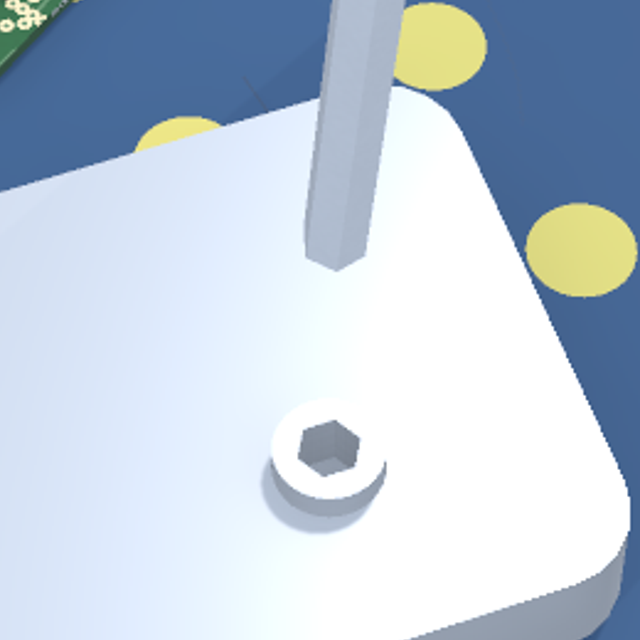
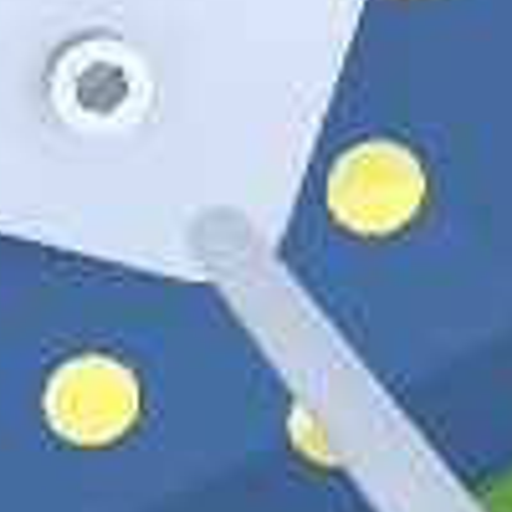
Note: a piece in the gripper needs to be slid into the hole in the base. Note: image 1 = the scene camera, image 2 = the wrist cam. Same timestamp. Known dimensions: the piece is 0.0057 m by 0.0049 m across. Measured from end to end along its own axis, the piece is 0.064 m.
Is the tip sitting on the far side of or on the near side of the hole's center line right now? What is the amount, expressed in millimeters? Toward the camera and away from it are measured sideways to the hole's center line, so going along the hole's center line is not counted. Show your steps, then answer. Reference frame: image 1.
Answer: Image 1: tip at (333, 244), hole at (329, 448)
Image 2: tip at (216, 232), hole at (101, 87)
Let g be the gap along the axis, d the offset away from image 1's camera, and s the offset to the right in image 1
s ≈ 0.3 mm
In image 1 it looks 16.7 mm out along the axis: 0.5 g + 0.87 d = 16.7
In image 2 it looks -0.6 mm across the axis (right is positive): 0.97 d + 0.23 s = -0.6
Solving: g = 34.6 mm, d = -0.7 mm
Final answer: 0.7 mm to the near side
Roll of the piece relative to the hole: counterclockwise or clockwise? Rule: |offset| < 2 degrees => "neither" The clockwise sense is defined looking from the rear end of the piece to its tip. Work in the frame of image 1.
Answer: counterclockwise
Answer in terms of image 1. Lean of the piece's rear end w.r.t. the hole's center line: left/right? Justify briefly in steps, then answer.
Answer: Tip at (333, 244)
30 mm back along its center line: (362, 43)
If it were straight, that would be at (335, 25)
The difference has a component of 26.6 px right
At about 13.28 px/mm, that's 26.6 / 13.28 = 2.0 mm
Its rear end leans asin(2.0 / 30) = 4° that way, so its tip points left
Final answer: right
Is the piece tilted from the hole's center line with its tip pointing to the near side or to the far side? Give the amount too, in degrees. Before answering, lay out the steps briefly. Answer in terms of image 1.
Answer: If it were straight, the piece would be seen about 33° from end-on
It's seen about 30° from end-on
Its rear end leans 33 - 30 = 3° to the near side, so its tip points to the far side
Final answer: 3 degrees to the far side
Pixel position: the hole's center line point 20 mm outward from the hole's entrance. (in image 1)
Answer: (329, 330)
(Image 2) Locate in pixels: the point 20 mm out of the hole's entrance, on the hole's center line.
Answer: (163, 159)
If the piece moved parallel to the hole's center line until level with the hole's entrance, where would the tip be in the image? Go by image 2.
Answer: (99, 94)
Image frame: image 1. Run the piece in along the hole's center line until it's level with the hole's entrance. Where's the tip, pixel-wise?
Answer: (332, 455)
